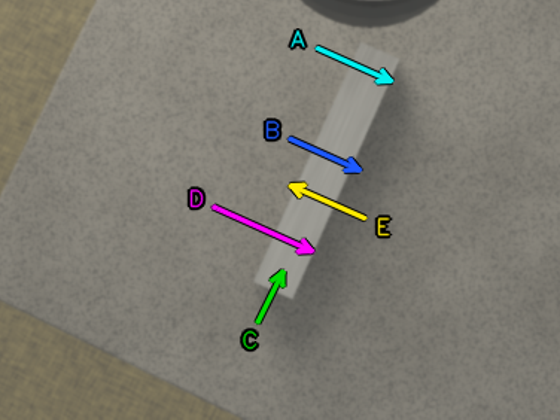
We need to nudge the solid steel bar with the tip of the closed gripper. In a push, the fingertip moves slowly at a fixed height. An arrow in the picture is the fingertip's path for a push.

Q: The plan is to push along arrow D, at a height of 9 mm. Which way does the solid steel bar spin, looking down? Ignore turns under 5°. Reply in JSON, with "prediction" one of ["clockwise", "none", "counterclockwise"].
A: {"prediction": "counterclockwise"}
